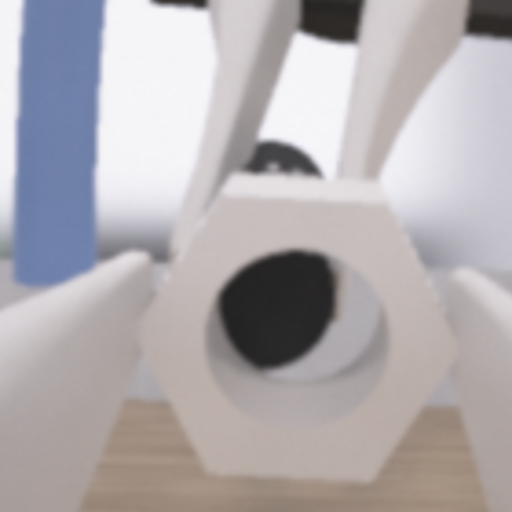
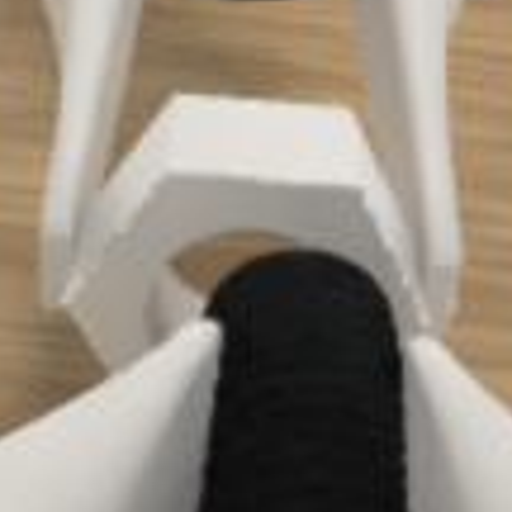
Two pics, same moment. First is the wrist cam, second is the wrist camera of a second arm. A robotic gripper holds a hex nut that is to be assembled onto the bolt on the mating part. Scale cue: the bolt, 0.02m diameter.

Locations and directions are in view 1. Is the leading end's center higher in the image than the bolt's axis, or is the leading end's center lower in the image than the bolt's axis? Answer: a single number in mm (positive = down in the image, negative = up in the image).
0.2
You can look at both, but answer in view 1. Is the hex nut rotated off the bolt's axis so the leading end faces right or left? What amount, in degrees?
right, 1.5°
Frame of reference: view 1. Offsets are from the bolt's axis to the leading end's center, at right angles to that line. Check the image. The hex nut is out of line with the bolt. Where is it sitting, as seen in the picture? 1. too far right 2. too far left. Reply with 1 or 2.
1
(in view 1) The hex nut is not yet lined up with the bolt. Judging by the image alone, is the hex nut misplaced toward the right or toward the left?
Toward the right
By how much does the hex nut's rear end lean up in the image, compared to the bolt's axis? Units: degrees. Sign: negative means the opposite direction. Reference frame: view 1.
-1.1
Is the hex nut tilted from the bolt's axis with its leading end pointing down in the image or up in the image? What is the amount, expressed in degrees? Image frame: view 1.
up, 1.1°
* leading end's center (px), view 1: x=299, y=301
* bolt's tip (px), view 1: x=261, y=299
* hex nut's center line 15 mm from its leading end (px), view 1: x=297, y=335
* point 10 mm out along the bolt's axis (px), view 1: x=259, y=318
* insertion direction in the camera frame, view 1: [-0.03, -0.09, 1.00]
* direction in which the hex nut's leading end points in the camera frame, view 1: [0.00, -0.11, 0.99]
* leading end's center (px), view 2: x=248, y=317
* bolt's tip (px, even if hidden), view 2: x=296, y=325
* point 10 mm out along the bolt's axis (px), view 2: x=292, y=269
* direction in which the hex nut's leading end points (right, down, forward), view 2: [0.03, 0.49, -0.87]
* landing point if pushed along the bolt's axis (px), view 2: x=248, y=321
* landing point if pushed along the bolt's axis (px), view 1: x=299, y=300
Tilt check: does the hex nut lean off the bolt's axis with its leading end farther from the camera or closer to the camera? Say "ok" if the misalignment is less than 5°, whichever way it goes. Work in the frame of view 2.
ok
